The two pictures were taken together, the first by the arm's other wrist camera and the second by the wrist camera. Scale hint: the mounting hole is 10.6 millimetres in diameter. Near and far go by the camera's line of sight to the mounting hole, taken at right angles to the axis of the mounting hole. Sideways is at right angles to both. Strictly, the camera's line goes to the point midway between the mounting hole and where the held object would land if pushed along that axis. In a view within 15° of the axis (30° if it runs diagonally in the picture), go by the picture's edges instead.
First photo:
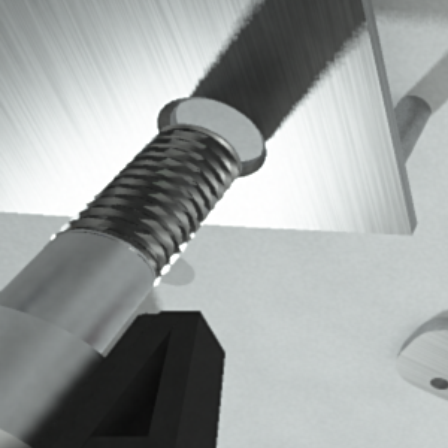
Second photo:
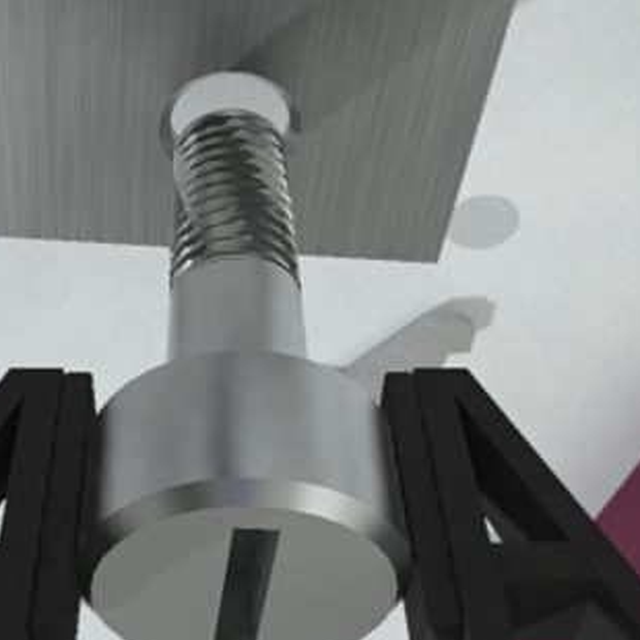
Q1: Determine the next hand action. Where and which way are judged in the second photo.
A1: It's lined up and straight, so push it straight in.
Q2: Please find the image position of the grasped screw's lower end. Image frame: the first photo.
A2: (200, 154)
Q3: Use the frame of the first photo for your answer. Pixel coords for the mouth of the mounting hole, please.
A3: (212, 139)
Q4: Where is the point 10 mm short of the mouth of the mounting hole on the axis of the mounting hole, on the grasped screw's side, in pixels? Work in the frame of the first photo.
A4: (165, 193)
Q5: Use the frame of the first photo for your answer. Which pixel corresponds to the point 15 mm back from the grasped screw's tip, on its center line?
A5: (121, 244)
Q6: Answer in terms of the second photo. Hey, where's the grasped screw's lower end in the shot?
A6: (230, 151)
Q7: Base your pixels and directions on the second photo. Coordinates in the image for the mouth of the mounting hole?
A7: (230, 130)
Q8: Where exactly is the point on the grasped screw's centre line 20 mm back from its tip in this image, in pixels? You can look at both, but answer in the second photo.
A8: (235, 326)
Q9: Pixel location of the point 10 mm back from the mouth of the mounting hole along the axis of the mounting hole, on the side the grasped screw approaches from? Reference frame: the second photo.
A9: (232, 205)
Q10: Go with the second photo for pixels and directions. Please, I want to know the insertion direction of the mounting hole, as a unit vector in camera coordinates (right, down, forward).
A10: [0.00, -0.60, 0.80]
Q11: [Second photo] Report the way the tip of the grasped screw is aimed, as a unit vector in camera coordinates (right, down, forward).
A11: [0.00, -0.60, 0.80]
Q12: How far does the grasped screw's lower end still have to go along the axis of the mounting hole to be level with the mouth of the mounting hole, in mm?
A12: 2.9 mm
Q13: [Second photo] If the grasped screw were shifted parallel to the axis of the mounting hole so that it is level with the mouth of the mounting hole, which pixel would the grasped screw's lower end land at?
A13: (230, 131)
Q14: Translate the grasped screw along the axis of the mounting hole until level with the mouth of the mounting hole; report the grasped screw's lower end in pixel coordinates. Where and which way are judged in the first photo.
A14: (212, 140)
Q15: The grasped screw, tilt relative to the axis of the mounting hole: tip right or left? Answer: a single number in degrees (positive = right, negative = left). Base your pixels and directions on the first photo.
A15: 0
